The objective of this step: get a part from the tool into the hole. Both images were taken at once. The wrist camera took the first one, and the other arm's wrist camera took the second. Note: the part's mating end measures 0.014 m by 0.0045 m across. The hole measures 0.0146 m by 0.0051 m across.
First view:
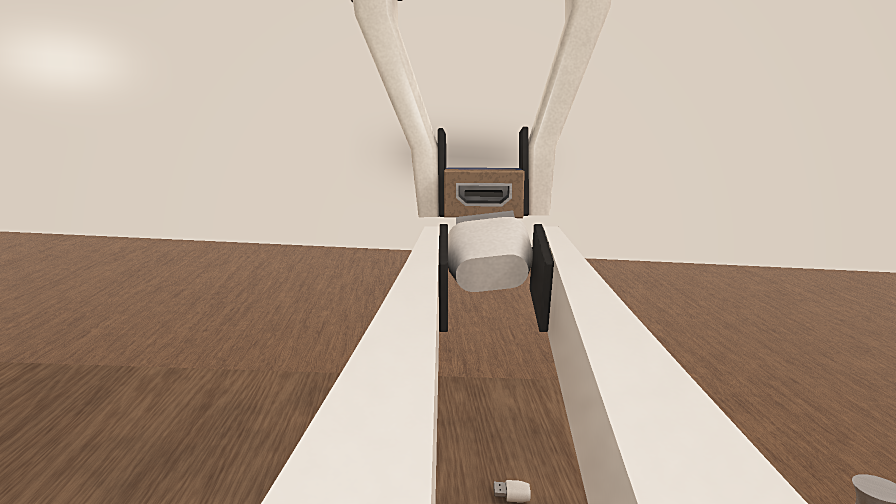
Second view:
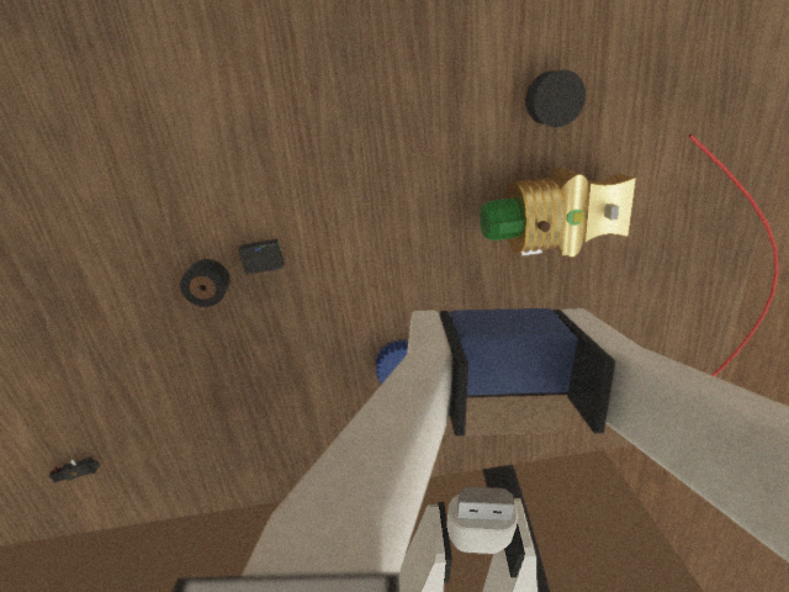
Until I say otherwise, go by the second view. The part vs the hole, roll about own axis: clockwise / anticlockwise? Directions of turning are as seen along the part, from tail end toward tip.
anticlockwise
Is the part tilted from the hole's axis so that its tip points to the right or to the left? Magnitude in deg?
2.8° right
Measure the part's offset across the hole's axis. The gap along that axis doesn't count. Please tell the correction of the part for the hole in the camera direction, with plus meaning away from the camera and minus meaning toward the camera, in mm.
-4.1 mm
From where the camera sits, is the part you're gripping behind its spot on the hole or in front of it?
Behind
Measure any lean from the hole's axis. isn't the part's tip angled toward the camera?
yes
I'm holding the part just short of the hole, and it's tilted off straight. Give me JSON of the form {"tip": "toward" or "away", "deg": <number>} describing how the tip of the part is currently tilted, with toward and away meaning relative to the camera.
{"tip": "toward", "deg": 17.1}
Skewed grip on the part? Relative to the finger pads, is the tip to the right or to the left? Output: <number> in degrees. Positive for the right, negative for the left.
0.0
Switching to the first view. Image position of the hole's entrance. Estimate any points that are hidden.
(483, 194)
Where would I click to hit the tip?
(485, 221)
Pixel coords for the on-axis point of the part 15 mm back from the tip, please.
(488, 249)
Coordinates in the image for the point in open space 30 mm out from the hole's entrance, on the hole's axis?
(485, 204)
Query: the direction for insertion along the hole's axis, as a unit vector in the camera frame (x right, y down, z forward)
[0.04, -0.17, 0.98]
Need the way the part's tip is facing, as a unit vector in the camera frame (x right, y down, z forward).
[0.00, -0.46, 0.89]
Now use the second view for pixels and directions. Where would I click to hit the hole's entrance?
(499, 415)
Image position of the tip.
(486, 495)
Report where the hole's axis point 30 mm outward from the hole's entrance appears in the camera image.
(489, 513)
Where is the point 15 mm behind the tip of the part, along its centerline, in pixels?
(481, 521)
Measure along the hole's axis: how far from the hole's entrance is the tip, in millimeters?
28.5 mm
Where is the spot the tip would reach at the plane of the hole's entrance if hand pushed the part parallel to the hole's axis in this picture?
(495, 404)
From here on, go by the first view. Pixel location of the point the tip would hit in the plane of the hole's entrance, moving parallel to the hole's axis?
(484, 209)
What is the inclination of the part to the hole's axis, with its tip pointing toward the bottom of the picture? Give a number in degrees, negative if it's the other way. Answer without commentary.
-17.1
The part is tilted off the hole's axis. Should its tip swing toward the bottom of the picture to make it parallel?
yes
